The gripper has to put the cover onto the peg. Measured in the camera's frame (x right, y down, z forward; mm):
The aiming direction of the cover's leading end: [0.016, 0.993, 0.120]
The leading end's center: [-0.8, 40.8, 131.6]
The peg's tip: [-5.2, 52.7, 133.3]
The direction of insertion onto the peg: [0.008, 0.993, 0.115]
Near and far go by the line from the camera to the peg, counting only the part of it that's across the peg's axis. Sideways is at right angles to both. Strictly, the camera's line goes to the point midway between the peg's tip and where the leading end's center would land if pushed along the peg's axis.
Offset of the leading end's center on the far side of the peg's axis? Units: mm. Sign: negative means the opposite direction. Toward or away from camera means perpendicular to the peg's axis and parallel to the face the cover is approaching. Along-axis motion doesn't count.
-0.4

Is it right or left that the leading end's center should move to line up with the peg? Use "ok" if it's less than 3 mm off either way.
left

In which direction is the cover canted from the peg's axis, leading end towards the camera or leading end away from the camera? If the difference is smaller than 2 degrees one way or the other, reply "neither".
neither
